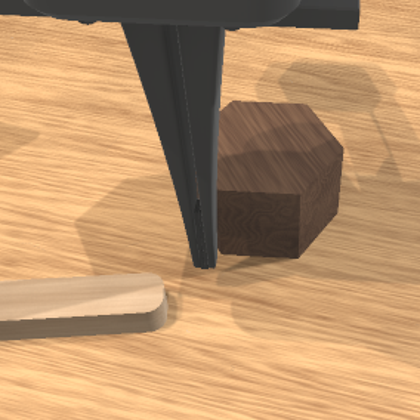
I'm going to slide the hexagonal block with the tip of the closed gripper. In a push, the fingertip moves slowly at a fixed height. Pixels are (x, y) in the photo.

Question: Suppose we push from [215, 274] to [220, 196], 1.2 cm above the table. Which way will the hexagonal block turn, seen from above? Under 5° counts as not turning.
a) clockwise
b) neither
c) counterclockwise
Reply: a
